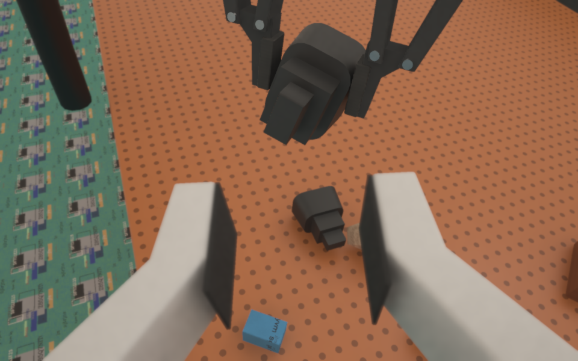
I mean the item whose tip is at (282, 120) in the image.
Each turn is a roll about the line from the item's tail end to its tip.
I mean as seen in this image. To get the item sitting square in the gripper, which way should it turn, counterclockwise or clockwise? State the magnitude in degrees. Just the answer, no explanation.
counterclockwise, 13°
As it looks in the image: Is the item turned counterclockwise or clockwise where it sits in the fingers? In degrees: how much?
clockwise, 13°
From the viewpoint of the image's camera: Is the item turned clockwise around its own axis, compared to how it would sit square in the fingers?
yes
